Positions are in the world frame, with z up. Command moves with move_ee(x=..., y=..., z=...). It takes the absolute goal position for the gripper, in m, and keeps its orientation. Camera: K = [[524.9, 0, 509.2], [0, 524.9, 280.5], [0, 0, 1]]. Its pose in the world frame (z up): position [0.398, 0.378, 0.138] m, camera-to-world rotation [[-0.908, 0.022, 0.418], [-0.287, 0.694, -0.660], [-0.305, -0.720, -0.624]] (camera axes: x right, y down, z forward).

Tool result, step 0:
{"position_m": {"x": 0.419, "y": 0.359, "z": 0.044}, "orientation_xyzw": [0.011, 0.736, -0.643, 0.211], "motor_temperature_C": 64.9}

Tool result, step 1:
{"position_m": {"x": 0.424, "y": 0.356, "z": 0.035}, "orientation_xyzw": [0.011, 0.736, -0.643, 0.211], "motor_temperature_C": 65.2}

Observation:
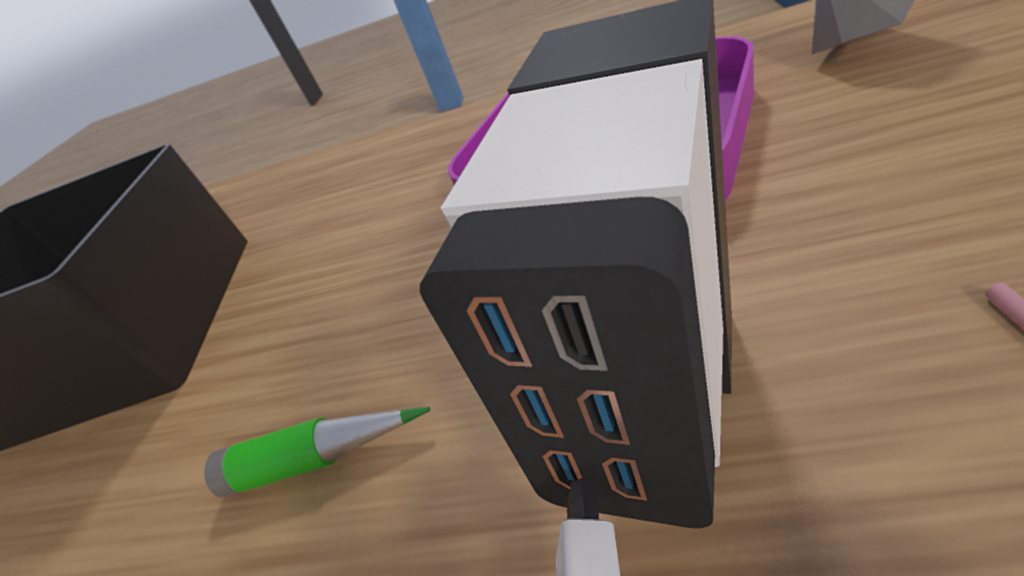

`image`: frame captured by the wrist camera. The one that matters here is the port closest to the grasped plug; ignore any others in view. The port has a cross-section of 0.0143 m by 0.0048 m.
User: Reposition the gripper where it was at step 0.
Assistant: move_ee(x=0.419, y=0.359, z=0.044)
